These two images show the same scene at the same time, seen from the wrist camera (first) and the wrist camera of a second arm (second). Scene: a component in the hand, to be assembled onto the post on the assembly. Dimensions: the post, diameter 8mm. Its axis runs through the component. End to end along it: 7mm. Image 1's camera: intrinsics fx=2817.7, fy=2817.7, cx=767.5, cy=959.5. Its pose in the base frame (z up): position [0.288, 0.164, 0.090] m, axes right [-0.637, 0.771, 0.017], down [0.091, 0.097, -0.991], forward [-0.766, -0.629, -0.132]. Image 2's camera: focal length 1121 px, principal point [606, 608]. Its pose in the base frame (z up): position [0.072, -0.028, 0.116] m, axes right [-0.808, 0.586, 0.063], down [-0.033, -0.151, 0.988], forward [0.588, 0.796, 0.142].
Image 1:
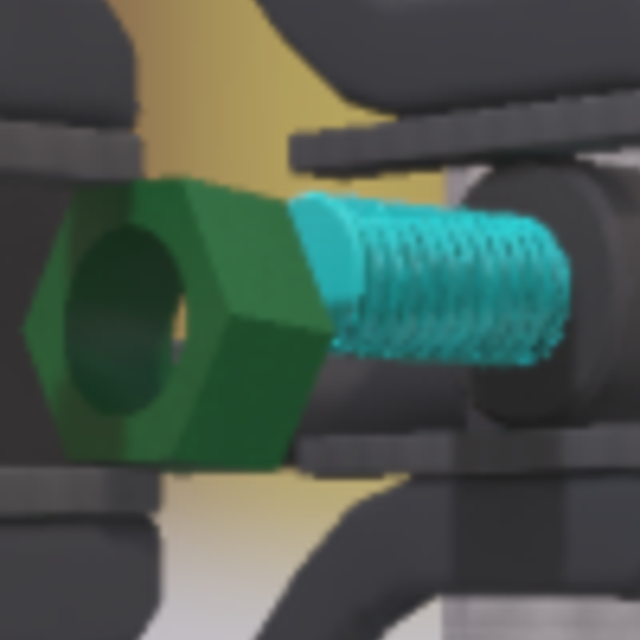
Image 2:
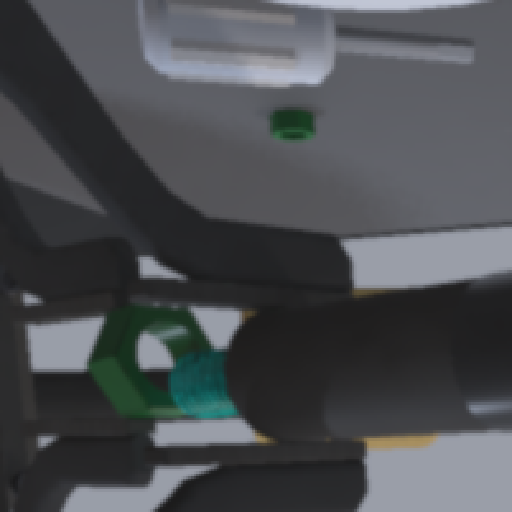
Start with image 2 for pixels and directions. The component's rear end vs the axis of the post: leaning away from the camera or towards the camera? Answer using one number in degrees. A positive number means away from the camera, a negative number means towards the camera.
1
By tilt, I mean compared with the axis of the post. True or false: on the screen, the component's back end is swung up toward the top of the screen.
False
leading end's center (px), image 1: [234, 341]
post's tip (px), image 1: [306, 272]
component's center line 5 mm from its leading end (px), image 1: [153, 327]
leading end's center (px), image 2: [171, 357]
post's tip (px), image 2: [196, 385]
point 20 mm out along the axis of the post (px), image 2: [106, 394]
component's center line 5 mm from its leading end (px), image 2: [149, 364]
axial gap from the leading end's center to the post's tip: 5 mm
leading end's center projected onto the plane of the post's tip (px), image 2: [193, 355]
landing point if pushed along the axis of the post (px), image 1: [307, 346]
